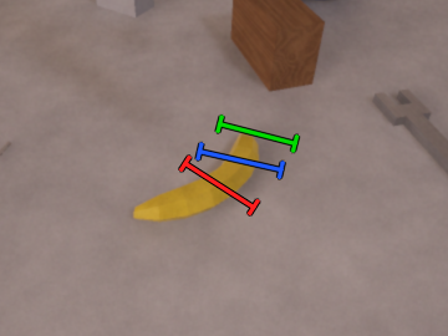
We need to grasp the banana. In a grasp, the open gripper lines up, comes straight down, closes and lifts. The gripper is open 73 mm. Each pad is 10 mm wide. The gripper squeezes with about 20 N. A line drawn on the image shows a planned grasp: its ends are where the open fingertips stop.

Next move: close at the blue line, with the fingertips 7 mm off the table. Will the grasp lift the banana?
Yes.
